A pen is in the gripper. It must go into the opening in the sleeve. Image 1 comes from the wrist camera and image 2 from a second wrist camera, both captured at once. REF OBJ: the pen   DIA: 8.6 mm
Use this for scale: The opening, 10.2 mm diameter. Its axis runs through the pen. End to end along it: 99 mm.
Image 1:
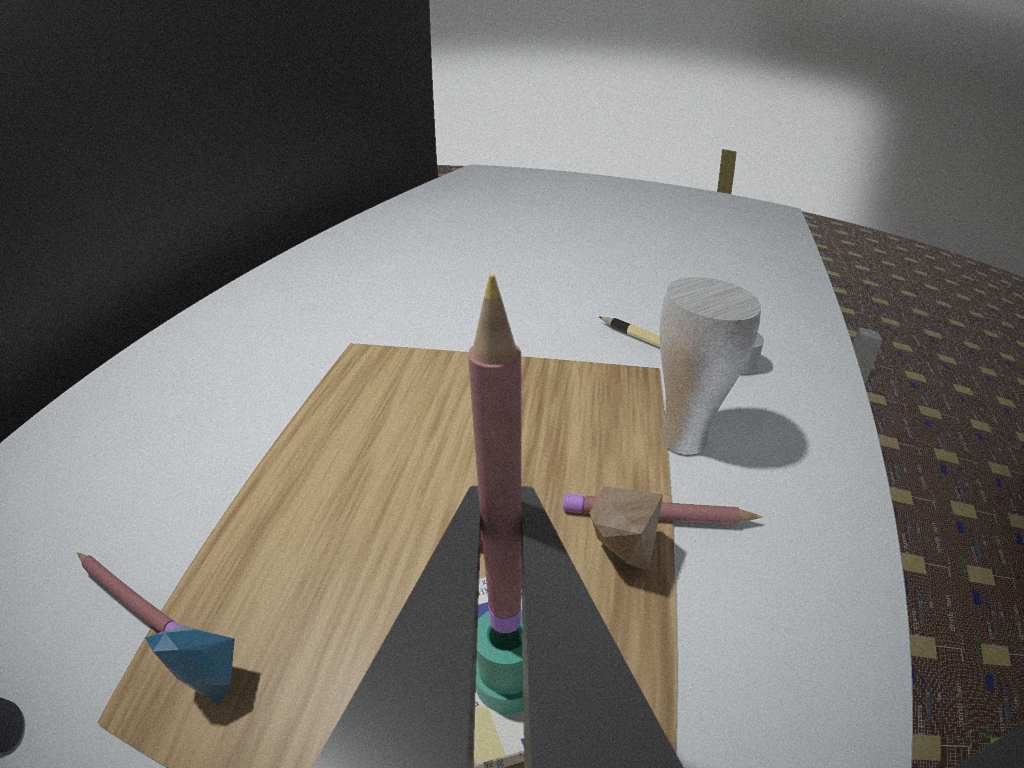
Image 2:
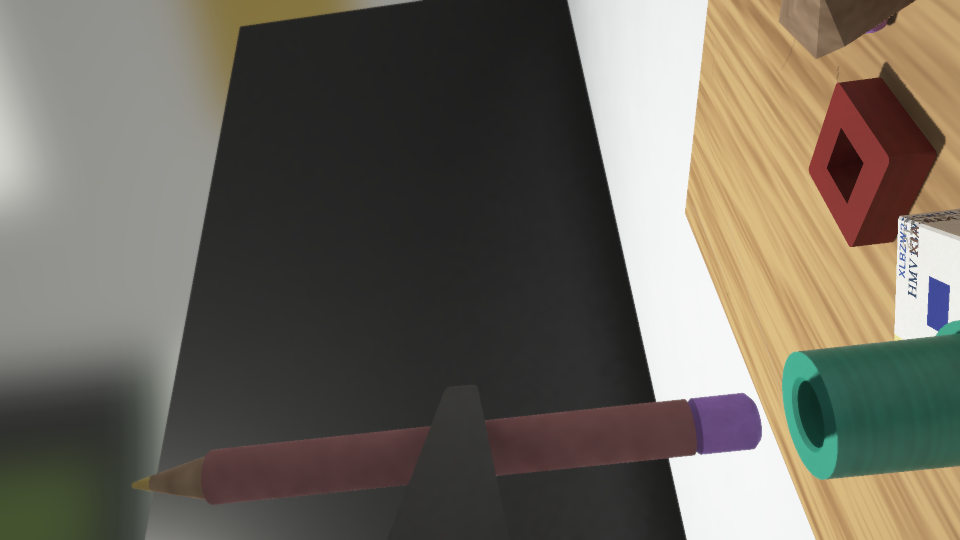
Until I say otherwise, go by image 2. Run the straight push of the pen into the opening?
Yes. It's lined up and straight, so guide it straight in.
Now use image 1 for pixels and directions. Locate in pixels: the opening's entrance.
[506, 634]
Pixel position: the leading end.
[505, 621]
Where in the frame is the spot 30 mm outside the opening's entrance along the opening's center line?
[503, 578]
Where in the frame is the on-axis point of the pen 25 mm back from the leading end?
[503, 571]
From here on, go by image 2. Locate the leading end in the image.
[754, 420]
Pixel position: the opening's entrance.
[807, 414]
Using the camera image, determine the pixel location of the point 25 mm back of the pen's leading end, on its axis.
[591, 437]
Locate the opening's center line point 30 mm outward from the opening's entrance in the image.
[611, 434]
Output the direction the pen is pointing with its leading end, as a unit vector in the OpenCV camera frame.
[0.99, -0.12, -0.06]
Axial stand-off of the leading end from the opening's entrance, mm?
8.0 mm
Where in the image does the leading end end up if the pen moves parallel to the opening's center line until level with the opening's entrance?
[807, 414]
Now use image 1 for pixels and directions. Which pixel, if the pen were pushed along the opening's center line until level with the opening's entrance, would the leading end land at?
[506, 634]
